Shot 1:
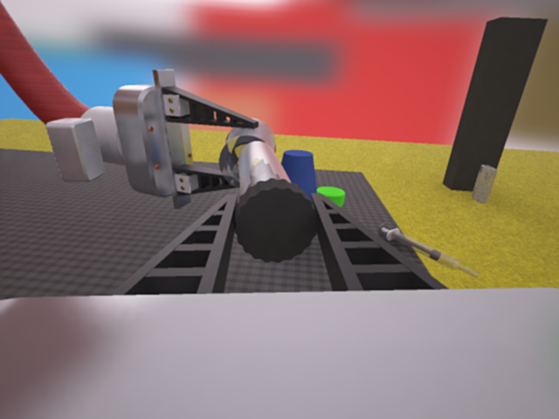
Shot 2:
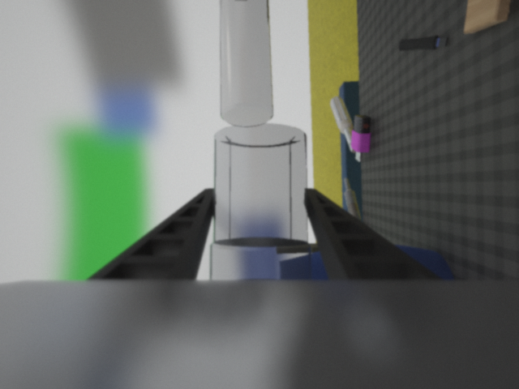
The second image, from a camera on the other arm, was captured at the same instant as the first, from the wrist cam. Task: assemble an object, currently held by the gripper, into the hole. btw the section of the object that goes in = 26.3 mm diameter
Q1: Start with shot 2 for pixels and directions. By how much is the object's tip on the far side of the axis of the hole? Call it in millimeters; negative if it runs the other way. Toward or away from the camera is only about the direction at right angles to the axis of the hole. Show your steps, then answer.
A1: Shot 2: tip at (247, 117), hole at (260, 137)
Shot 1: tip at (257, 159), hole at (247, 163)
Let g be the gap along the axis, d the offset away from shot 2's camera, and s the offset to the right in shot 2
s ≈ -6.3 mm
In shot 2 it looks 9.6 mm out along the axis: 0.96 g - 0.26 d - 0.01 s = 9.6
In shot 1 it looks 6.2 mm across the axis (right is positive): 0.97 d + 0.23 s = 6.2
Solving: g = 12.1 mm, d = 7.9 mm
Final answer: 7.9
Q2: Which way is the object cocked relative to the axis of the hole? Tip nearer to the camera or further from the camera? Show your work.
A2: Tip at (247, 117)
50 mm back along its center line: (244, 28)
If it were straight, that would be at (247, 21)
The difference has a component of 6.5 px further from the camera
At about 1.28 px/mm, that's 6.5 / 1.28 = 5.1 mm
Its rear end leans asin(5.1 / 50) = 6° that way, so its tip points nearer to the camera
Final answer: nearer
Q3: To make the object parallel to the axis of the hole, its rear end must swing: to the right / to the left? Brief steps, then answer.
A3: Tip at (247, 117)
50 mm back along its center line: (244, 28)
If it were straight, that would be at (247, 21)
The difference has a component of 2.6 px to the left
At about 1.94 px/mm, that's 2.6 / 1.94 = 1.3 mm
Its rear end leans asin(1.3 / 50) = 1° that way, so its tip points to the right
Final answer: right
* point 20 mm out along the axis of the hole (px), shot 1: (245, 172)
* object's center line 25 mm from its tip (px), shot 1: (260, 169)
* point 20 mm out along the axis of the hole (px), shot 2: (260, 95)
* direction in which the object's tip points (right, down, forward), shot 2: [0.03, 0.99, -0.17]
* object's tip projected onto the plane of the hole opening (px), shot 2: (247, 141)
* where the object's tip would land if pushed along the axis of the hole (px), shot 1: (257, 155)
